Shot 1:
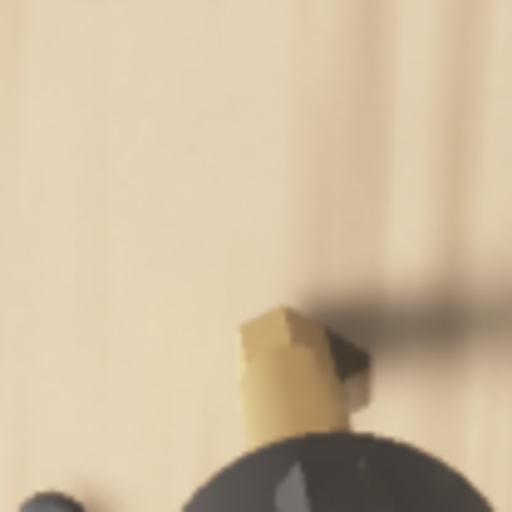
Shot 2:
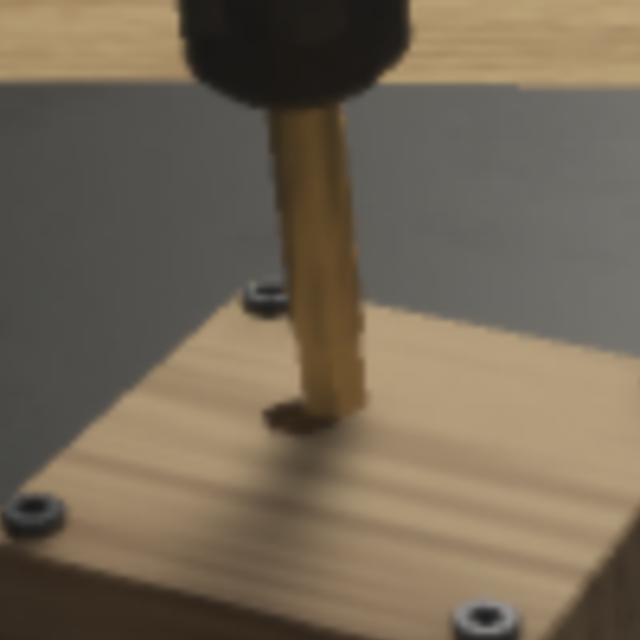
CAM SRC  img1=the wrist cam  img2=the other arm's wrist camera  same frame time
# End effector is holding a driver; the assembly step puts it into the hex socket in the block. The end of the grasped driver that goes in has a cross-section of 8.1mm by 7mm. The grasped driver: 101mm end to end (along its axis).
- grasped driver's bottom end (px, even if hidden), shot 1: [279, 347]
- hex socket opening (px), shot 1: [323, 378]
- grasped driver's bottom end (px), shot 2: [335, 402]
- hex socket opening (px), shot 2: [299, 417]
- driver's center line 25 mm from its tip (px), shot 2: [315, 211]
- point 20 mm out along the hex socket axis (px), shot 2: [295, 252]
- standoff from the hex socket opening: 0.6 mm
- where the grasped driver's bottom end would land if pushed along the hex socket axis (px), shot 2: [335, 407]
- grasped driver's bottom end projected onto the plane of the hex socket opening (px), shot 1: [280, 345]
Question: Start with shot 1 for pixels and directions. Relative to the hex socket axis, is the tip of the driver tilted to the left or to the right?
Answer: left
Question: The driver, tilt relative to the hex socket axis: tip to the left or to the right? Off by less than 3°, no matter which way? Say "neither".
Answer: left
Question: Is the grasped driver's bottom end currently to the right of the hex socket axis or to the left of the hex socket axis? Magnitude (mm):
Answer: left, 4.0 mm
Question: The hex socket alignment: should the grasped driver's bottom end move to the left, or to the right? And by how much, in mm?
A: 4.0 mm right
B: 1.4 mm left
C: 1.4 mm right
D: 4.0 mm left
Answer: A
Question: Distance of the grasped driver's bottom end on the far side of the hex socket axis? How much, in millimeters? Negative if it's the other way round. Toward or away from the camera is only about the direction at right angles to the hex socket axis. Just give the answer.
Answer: -2.2
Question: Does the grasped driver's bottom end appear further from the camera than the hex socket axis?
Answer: no
